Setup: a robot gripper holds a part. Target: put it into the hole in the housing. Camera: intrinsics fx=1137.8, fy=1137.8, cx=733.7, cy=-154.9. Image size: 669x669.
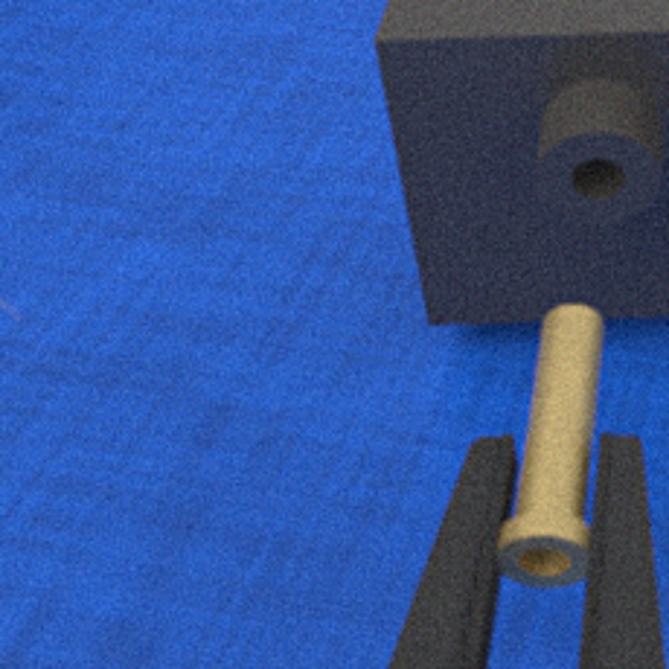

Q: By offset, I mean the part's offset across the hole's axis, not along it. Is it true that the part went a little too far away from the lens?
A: No

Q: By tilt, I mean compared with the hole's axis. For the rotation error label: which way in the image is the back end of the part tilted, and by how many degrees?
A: Left, 2°

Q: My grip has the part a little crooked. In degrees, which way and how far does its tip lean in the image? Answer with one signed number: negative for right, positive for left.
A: -2°

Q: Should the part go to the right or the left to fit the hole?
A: It should go to the right.

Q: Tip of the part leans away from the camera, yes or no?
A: No

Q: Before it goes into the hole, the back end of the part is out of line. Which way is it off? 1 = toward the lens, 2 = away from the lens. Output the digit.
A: 2

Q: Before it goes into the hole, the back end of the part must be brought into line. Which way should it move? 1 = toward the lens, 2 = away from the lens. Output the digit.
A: 1
